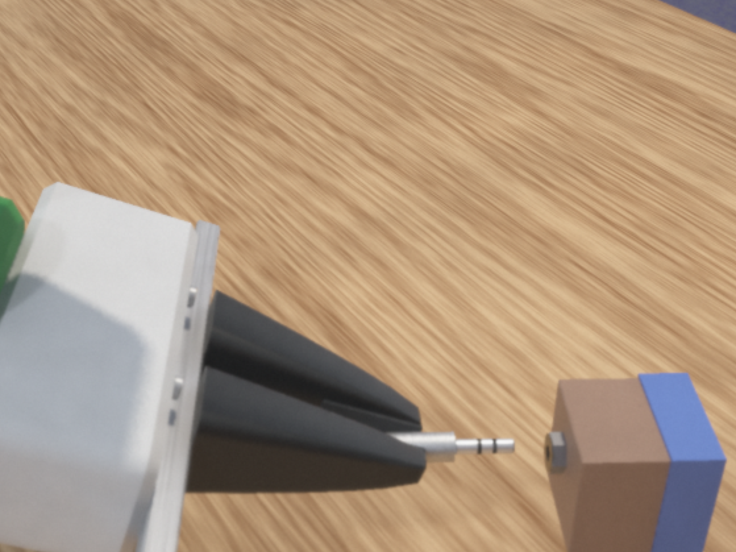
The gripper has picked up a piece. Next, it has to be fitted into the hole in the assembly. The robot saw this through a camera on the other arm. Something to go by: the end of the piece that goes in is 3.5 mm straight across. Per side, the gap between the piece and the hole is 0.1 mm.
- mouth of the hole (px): [548, 453]
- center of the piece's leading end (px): [514, 445]
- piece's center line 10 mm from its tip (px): [470, 446]
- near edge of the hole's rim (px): [549, 453]
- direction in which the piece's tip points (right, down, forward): [0.99, -0.02, 0.11]
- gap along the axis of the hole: 7.5 mm
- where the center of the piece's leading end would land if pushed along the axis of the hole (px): [546, 445]
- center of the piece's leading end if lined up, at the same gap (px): [515, 453]

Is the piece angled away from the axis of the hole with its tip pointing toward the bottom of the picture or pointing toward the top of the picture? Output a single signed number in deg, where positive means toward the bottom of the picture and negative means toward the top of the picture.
0
